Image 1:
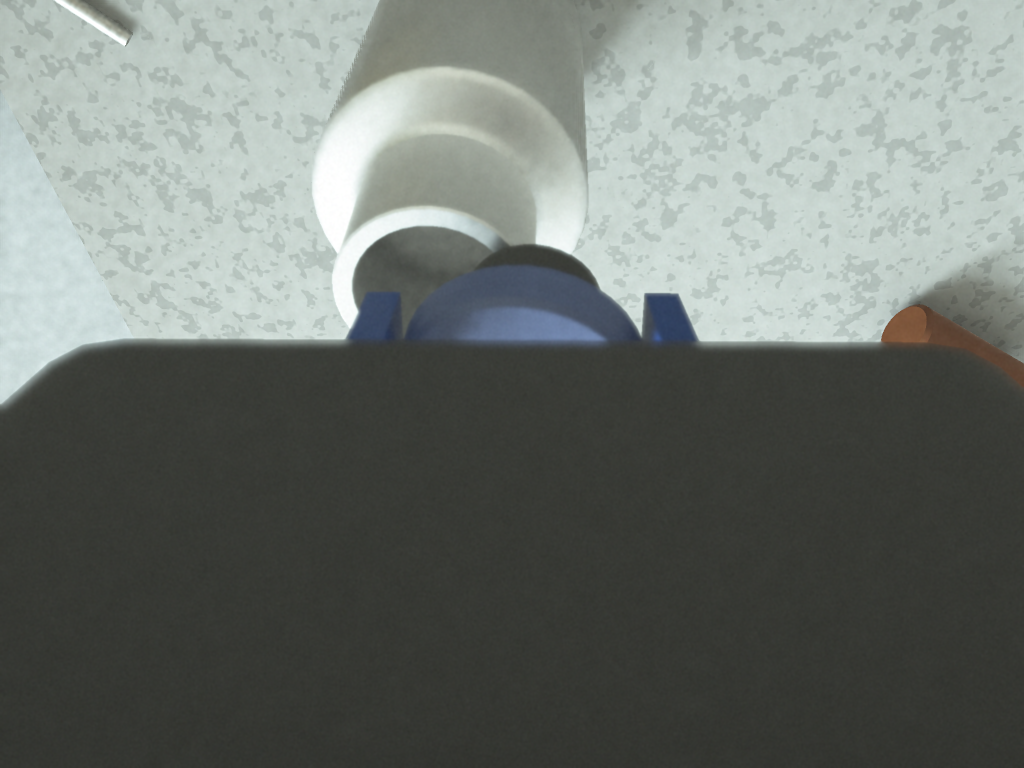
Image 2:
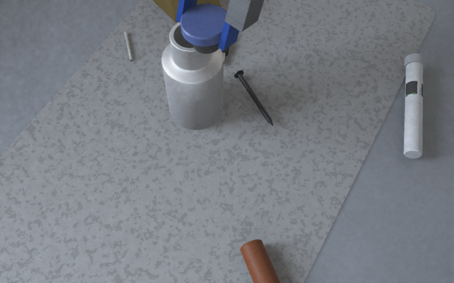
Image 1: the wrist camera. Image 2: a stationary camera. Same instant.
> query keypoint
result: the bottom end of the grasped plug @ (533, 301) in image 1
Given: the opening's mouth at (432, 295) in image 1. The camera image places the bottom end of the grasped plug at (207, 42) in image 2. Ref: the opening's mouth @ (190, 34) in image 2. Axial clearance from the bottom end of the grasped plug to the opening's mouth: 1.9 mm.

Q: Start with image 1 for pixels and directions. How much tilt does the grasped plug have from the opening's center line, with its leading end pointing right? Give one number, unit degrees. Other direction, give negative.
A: 3.7

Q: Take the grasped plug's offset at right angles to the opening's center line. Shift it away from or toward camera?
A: Away

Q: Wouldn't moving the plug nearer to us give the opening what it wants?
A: No
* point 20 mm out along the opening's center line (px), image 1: (418, 376)
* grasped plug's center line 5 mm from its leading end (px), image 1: (530, 321)
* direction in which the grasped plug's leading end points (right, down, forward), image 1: [0.11, -0.66, 0.74]
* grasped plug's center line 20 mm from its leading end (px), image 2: (205, 24)
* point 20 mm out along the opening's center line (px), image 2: (189, 16)
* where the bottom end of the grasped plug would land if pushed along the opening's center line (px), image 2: (207, 44)
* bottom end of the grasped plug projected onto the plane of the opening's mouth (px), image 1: (533, 294)

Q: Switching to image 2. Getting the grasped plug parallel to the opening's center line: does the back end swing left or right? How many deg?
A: right, 2.8°

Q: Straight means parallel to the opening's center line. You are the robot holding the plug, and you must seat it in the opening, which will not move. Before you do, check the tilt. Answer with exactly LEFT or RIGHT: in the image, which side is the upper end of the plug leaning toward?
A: LEFT
